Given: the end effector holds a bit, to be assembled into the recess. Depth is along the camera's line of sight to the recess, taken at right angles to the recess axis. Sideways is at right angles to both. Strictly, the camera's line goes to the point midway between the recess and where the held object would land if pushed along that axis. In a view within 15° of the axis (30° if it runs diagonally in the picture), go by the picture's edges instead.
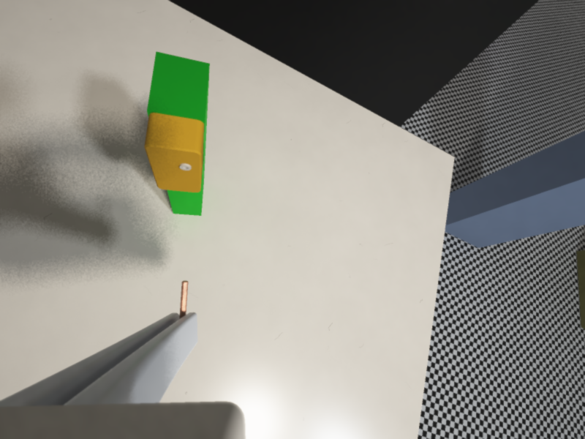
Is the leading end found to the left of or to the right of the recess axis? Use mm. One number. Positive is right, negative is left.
+5.2
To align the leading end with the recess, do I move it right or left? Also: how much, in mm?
5.2 mm left
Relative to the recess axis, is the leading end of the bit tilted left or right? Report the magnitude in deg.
1.6 degrees left
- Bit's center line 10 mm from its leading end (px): [183, 300]
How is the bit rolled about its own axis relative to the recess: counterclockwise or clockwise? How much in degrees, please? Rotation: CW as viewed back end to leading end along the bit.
Can't tell exactly from this view: somewhere between 37.0 degrees clockwise and 34.0 degrees counterclockwise. A closer look or another angle would help.
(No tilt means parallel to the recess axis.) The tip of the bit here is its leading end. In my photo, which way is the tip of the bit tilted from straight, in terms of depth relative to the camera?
Toward the camera
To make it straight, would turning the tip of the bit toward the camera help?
No
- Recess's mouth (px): [185, 167]
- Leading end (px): [185, 281]
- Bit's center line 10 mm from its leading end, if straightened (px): [183, 302]
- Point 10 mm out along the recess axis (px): [183, 184]
